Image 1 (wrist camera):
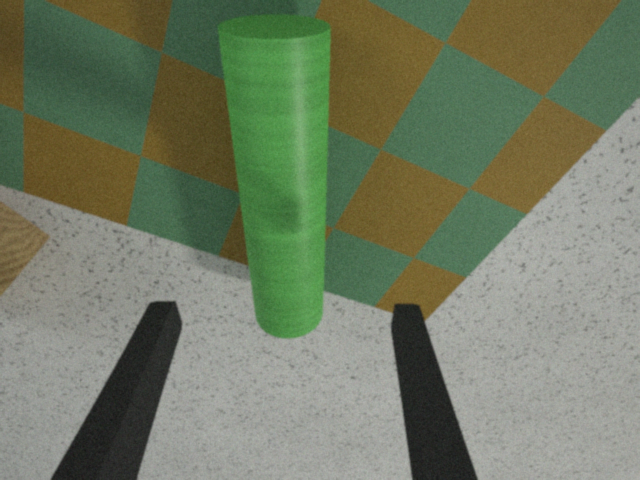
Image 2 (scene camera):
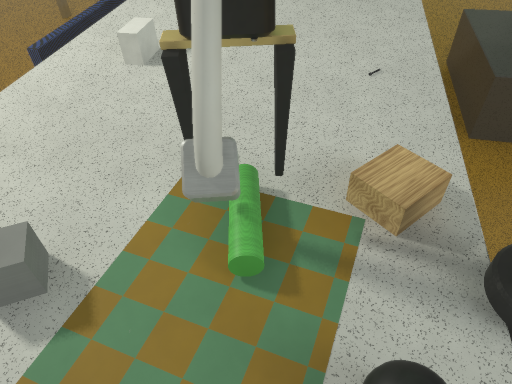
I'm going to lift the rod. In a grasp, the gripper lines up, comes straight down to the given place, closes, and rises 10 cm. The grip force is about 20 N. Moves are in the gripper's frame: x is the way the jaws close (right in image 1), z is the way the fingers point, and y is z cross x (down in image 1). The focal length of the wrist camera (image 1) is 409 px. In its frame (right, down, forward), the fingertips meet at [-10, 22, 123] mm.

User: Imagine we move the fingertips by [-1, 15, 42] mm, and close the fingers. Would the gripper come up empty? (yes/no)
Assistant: no

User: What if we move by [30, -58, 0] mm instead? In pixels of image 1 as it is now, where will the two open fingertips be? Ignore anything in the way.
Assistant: [264, 129] and [567, 132]

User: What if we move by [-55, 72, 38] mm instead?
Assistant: [117, 350] and [250, 351]
